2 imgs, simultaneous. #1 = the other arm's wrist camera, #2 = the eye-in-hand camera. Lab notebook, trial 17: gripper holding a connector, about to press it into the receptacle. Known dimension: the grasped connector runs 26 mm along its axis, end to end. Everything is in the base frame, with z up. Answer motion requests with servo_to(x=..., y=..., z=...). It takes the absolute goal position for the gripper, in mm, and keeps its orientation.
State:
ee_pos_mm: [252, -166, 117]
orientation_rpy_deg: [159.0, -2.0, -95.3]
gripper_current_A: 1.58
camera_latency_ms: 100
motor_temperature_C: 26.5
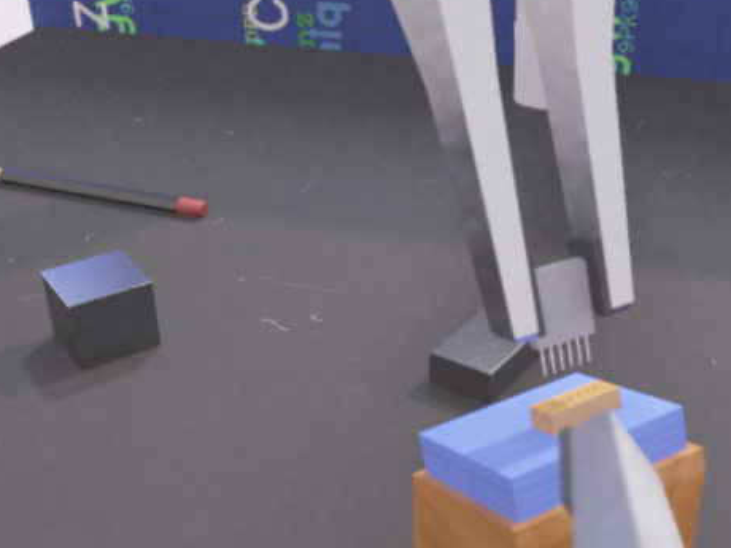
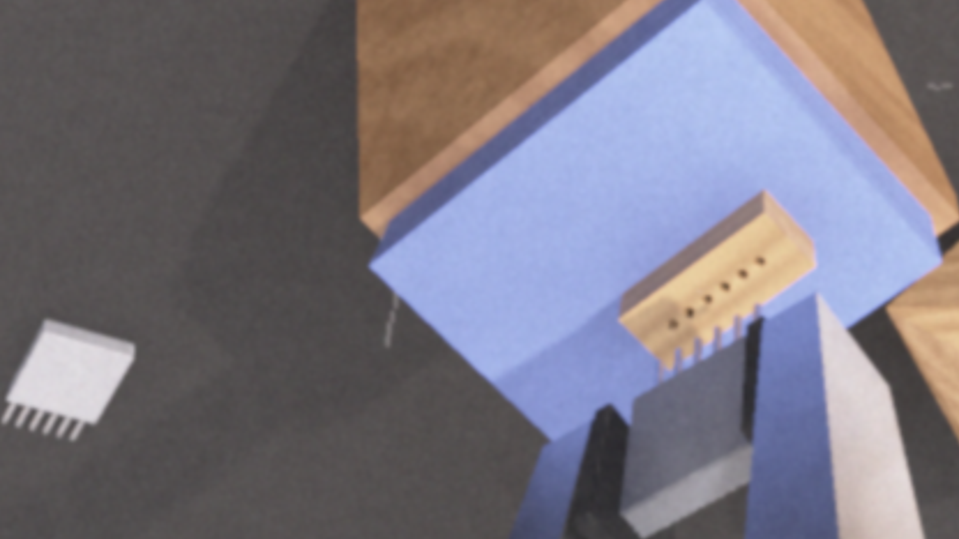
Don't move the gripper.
servo_to(x=252, y=-166, z=117)
